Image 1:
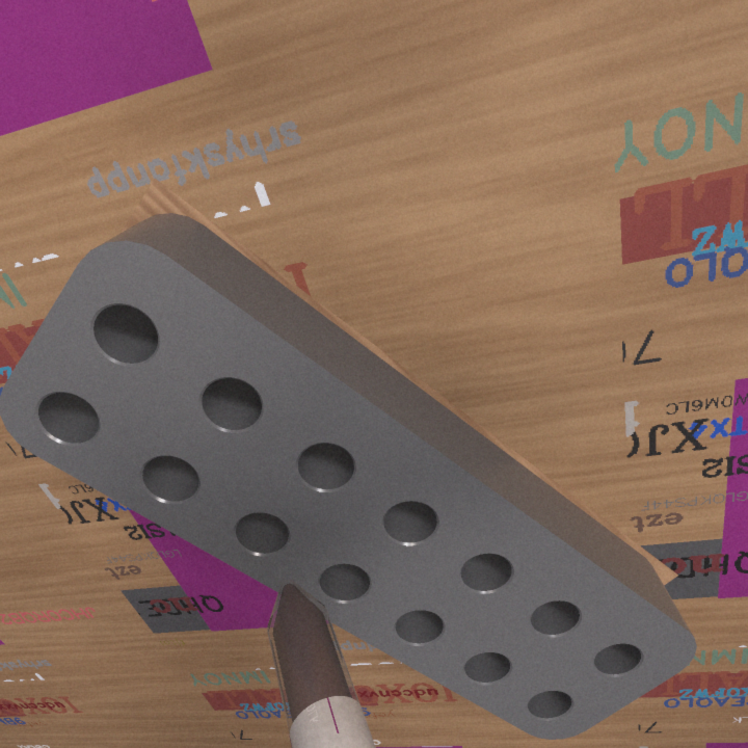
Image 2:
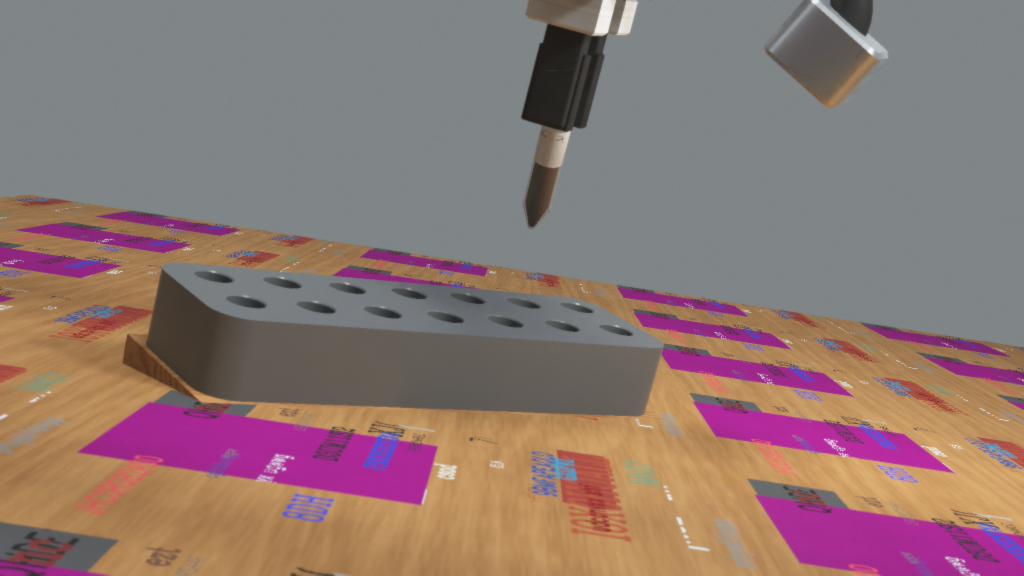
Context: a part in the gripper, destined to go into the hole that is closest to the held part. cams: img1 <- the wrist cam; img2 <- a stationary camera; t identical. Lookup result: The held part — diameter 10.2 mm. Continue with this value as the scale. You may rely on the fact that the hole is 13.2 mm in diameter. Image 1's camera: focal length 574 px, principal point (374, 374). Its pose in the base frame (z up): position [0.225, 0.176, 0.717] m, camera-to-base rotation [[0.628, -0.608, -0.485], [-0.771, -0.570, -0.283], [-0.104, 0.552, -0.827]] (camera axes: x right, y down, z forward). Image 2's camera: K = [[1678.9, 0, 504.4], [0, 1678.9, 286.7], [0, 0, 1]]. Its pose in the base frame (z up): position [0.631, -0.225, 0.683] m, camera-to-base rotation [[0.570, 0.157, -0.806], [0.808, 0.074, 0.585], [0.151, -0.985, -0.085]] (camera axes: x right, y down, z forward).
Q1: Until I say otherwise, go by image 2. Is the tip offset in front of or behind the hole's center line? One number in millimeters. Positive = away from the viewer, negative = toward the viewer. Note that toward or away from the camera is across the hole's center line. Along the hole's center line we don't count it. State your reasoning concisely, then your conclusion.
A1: Image 2: tip at (531, 227), hole at (504, 320)
Image 1: tip at (287, 585), hole at (325, 468)
Let g be the gap along the axis, d the offset away from image 2's camera, and s the offset to the right in image 2
s ≈ 0.7 mm
In image 2 it looks 35.1 mm out along the axis: 0.97 g + 0.23 d = 35.1
In image 1 it looks -4.1 mm across the axis (right is positive): -0.93 d - 0.36 s = -4.1
Solving: g = 35.2 mm, d = 4.1 mm
Final answer: 4.1
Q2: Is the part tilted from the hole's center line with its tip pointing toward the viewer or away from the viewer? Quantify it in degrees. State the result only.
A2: away, 19 deg
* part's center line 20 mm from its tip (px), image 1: (313, 676)
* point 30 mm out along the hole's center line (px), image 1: (313, 563)
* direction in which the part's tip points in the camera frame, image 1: [-0.32, -0.36, 0.88]
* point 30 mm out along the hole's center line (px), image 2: (525, 242)
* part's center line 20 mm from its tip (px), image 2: (543, 179)
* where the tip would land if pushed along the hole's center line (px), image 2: (507, 318)
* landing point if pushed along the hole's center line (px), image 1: (307, 469)
